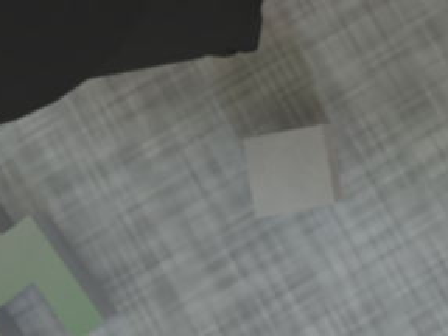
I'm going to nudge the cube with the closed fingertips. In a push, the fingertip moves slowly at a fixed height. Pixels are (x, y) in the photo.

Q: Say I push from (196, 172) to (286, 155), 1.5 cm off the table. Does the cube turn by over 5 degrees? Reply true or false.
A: true
